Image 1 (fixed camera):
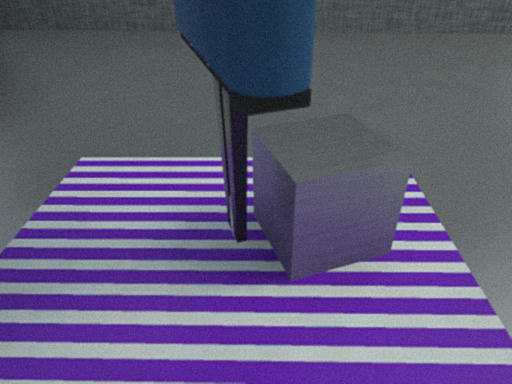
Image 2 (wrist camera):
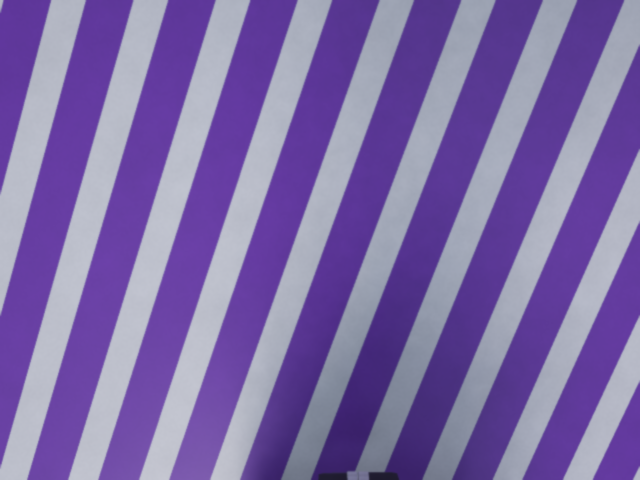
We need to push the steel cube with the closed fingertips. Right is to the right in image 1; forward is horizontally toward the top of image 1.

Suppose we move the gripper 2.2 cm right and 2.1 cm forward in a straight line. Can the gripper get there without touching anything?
No
